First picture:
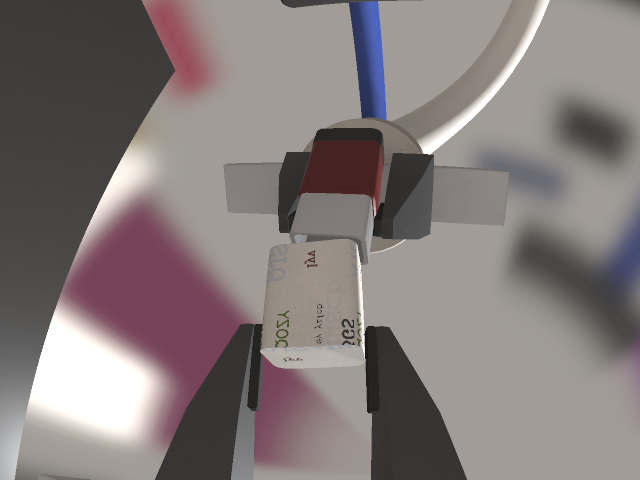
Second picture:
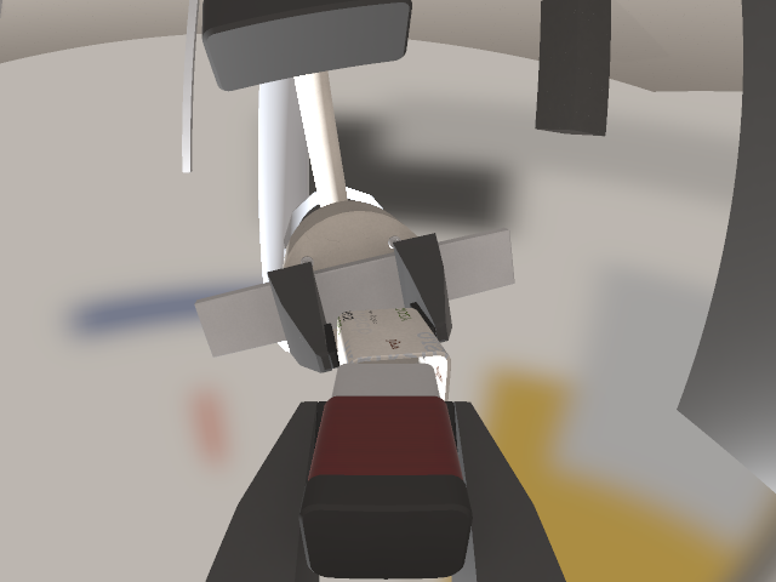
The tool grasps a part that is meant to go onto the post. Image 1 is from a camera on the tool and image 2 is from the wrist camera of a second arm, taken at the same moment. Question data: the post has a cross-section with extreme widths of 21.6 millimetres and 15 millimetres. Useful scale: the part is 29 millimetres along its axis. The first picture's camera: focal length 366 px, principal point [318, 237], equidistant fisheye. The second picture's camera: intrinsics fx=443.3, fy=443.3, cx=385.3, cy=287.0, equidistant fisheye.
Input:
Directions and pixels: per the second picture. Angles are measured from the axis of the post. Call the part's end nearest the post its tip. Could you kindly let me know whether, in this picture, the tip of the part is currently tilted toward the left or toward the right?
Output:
The tip is tilted toward the right.

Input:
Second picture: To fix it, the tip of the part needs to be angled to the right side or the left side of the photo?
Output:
It needs to be angled to the left side.

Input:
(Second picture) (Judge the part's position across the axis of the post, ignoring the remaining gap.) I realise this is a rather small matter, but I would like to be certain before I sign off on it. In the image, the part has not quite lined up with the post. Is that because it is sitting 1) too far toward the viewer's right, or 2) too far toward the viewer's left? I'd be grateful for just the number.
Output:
1

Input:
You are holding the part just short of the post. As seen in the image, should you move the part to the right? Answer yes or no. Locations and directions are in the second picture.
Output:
No

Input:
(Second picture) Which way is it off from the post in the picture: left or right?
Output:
Right

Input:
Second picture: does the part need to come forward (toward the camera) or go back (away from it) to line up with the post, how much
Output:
forward, 1 mm

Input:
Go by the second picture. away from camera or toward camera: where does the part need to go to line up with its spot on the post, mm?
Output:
toward camera, 1 mm

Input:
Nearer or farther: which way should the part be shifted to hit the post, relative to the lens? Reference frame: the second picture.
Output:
Nearer
